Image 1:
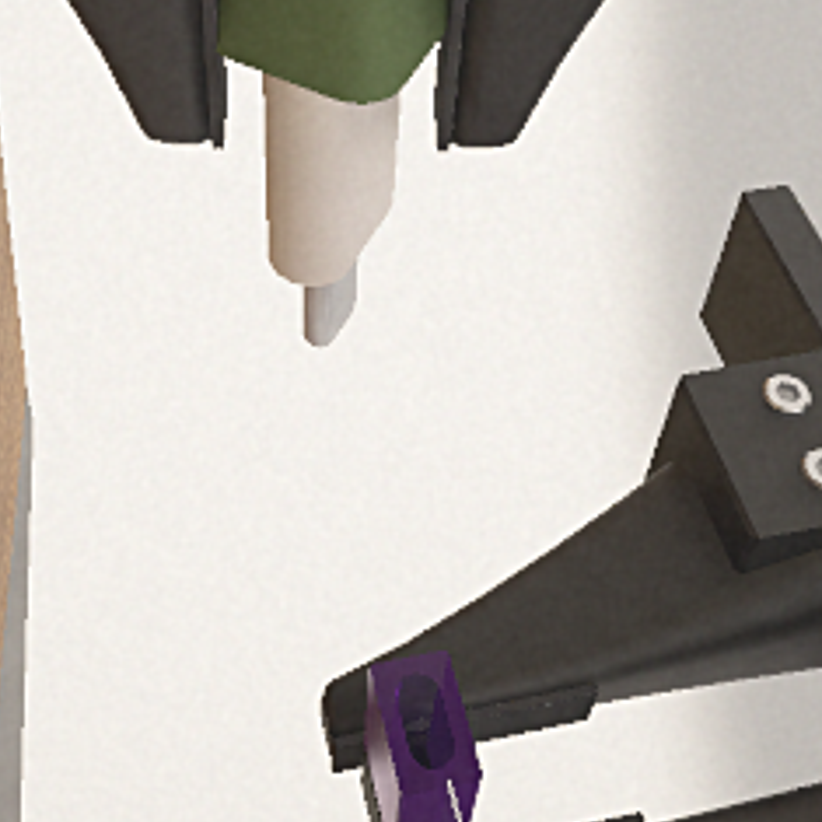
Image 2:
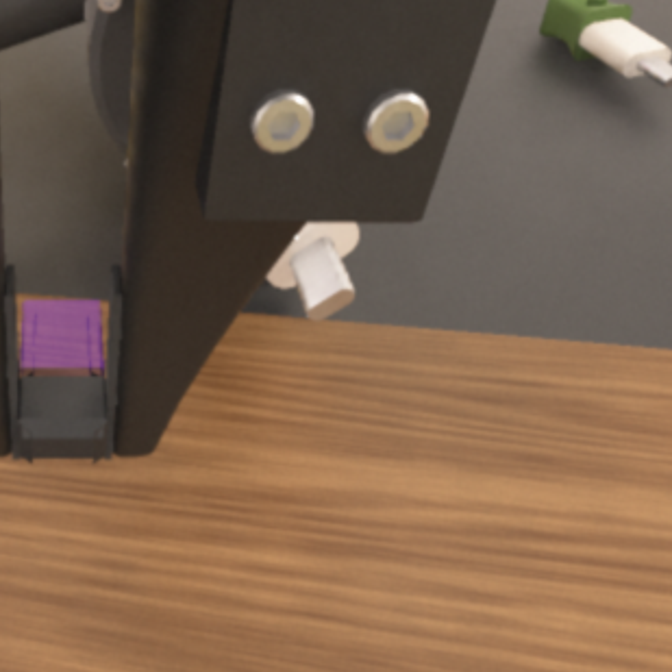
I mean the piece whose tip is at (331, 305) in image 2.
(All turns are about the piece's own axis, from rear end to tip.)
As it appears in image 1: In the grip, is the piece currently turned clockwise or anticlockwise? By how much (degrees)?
28° clockwise
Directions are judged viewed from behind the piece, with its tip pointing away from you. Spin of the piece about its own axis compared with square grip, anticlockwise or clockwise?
Clockwise
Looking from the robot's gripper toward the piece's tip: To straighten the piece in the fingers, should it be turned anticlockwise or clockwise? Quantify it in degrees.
28° anticlockwise
